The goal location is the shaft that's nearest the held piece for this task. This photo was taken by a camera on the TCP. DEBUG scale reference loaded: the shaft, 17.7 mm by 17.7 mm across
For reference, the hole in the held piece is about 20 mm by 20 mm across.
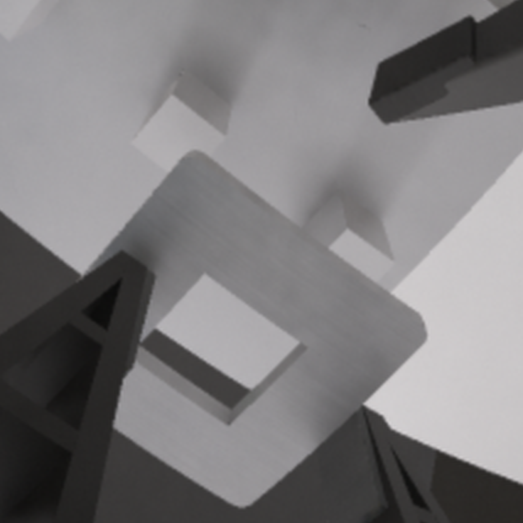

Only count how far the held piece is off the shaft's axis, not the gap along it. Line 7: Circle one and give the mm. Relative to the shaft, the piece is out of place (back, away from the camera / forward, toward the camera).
Back, away from the camera, 3.4 mm

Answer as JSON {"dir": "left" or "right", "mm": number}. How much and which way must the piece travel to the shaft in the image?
{"dir": "left", "mm": 17.5}

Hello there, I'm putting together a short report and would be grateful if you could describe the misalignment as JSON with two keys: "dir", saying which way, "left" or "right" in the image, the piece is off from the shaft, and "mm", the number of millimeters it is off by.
{"dir": "right", "mm": 17.5}

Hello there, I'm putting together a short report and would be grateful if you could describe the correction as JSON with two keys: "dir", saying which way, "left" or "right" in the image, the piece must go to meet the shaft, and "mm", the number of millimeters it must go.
{"dir": "left", "mm": 17.5}

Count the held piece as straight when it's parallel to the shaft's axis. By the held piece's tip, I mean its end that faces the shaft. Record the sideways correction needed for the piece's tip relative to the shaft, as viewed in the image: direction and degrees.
Left, 3.7°

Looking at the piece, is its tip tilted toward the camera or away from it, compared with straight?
away

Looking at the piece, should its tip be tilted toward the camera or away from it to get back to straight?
toward
